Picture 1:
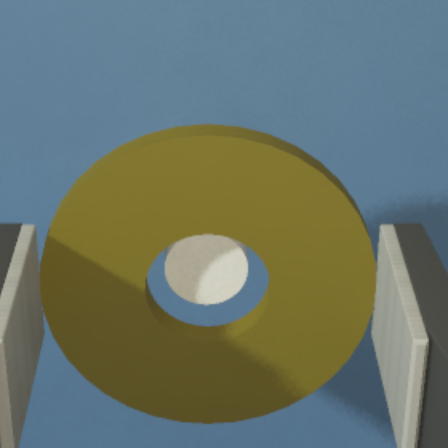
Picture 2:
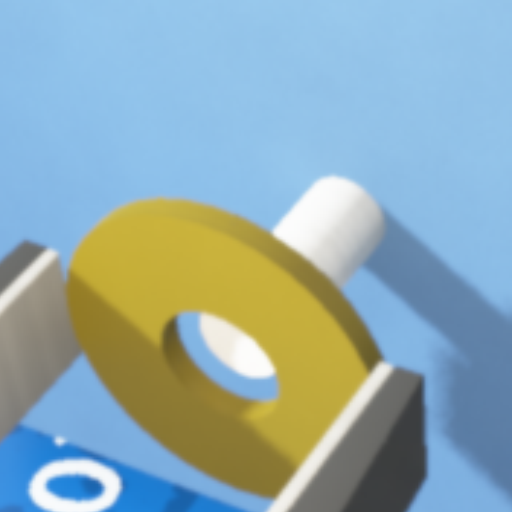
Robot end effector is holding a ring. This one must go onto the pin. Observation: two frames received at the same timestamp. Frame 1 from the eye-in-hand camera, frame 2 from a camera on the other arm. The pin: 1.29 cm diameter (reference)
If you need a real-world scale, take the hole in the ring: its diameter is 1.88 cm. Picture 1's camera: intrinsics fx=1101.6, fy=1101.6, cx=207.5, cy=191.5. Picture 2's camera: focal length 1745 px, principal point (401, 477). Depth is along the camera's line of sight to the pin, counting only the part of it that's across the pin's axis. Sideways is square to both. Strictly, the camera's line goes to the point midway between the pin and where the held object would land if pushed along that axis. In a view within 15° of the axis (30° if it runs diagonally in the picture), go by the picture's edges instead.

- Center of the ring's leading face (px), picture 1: (208, 274)
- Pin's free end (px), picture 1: (206, 269)
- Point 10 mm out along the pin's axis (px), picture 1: (206, 304)
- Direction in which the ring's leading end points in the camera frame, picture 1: [0.00, -0.45, 0.89]
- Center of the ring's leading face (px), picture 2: (235, 348)
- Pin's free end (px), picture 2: (240, 340)
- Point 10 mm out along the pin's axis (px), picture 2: (201, 385)
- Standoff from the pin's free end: 1.6 mm
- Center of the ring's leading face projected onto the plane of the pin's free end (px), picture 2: (241, 340)
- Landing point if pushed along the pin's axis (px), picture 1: (208, 269)
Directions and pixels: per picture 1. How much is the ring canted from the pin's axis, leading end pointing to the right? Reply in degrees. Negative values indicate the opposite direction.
0
